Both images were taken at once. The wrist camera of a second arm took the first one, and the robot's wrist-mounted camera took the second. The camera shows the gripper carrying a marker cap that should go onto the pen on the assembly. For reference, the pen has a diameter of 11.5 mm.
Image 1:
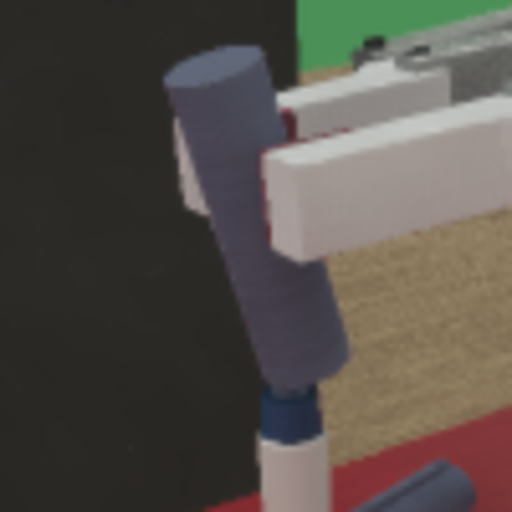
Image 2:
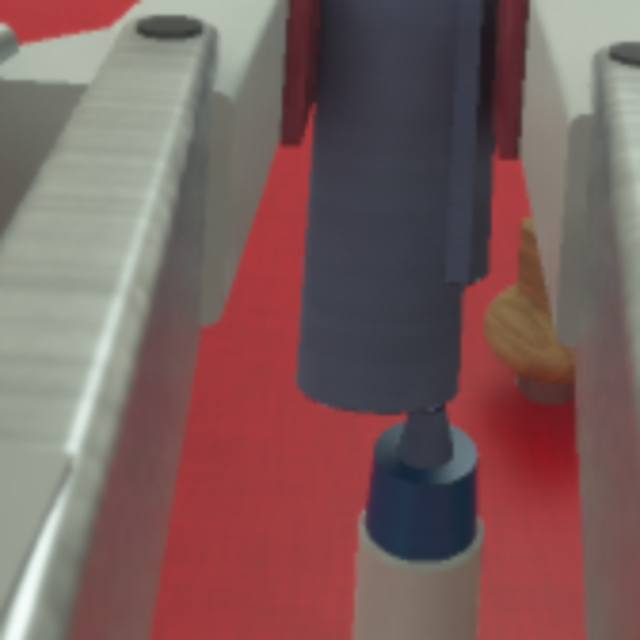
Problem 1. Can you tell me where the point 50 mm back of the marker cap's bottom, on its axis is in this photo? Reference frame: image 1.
(223, 99)
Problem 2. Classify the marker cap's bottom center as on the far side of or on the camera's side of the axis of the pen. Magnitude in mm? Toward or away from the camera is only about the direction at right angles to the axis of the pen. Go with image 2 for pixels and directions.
camera's side, 1.1 mm
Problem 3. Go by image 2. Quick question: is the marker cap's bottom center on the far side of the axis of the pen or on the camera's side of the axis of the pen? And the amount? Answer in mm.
camera's side, 1.1 mm
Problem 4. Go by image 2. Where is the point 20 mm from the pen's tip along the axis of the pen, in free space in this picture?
(439, 210)
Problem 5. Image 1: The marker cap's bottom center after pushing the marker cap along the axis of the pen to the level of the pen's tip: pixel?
(308, 374)
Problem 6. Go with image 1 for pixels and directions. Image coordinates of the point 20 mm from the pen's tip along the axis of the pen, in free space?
(282, 259)
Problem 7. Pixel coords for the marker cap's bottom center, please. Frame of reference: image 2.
(377, 387)
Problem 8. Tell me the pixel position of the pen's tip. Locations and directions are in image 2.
(428, 403)
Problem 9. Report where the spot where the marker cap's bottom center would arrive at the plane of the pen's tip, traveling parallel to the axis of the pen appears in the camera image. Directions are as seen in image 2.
(376, 406)
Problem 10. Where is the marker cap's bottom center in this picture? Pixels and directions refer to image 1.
(307, 363)
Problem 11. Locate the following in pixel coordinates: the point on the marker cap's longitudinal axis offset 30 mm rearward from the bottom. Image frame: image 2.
(395, 74)
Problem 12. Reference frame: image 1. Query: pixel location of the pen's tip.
(288, 366)
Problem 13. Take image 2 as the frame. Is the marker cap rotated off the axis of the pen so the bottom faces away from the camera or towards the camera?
towards
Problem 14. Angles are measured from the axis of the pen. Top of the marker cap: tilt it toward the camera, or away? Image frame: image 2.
Toward
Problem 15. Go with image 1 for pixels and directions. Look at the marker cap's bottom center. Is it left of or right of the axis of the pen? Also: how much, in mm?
right, 3.4 mm
